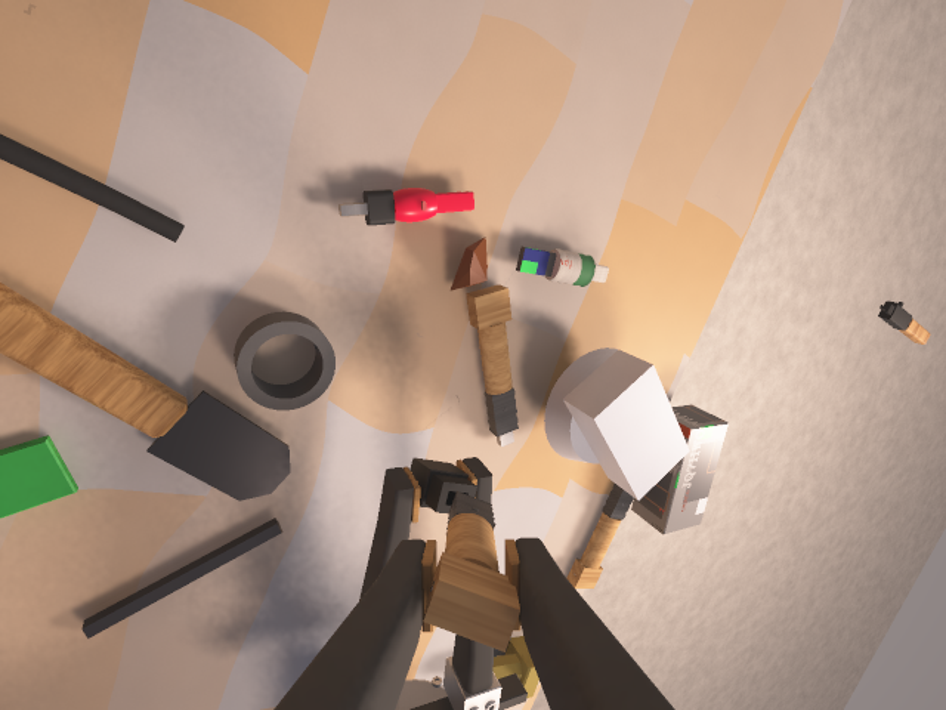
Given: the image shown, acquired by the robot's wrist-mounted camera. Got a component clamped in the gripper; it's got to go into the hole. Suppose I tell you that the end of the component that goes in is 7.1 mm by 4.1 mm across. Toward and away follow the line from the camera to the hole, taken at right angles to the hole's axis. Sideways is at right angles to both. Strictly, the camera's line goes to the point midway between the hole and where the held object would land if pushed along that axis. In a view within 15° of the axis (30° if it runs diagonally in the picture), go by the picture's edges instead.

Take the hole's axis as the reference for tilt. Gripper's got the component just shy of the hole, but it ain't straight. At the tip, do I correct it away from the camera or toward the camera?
Toward

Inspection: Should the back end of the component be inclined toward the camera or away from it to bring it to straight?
The back end should be inclined 27° away from the camera.

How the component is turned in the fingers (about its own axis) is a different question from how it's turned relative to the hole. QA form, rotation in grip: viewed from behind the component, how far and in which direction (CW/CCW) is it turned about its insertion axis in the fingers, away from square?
21° CW

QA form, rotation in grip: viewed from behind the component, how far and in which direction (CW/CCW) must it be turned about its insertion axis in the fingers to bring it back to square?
21° CCW

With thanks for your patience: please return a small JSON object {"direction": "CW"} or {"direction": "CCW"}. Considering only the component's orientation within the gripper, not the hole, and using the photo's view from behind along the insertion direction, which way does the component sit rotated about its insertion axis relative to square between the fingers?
{"direction": "CW"}

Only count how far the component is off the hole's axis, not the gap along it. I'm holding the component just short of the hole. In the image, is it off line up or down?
up

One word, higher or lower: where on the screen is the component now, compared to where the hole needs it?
higher

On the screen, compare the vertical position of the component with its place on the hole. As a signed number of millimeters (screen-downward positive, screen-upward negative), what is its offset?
-1.7 mm

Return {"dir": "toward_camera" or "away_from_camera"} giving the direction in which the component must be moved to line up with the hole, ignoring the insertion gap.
{"dir": "toward_camera"}

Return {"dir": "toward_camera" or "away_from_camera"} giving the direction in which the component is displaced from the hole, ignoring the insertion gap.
{"dir": "away_from_camera"}
